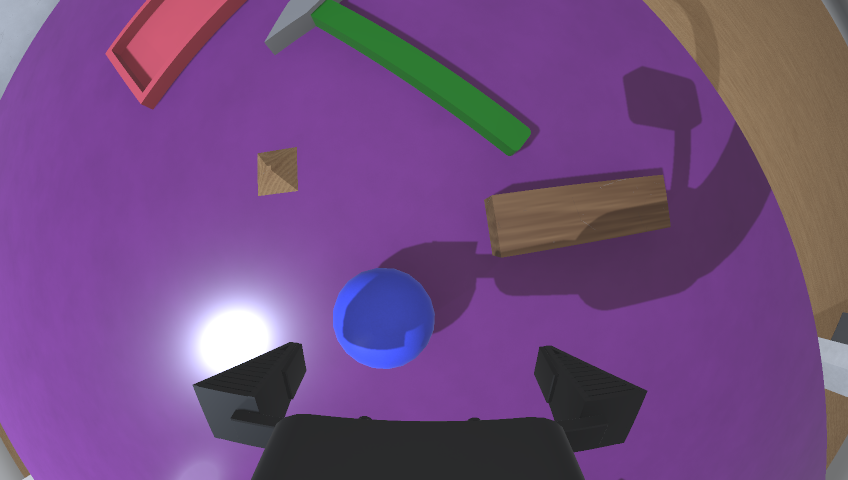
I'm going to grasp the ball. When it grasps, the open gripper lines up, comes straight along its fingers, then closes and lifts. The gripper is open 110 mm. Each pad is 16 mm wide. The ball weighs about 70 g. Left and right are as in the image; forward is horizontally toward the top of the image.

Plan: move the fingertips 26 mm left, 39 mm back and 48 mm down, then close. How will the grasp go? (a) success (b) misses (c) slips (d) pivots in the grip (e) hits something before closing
b

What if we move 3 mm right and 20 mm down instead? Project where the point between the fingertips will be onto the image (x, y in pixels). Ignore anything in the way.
[426, 349]

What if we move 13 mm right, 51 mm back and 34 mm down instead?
[443, 421]
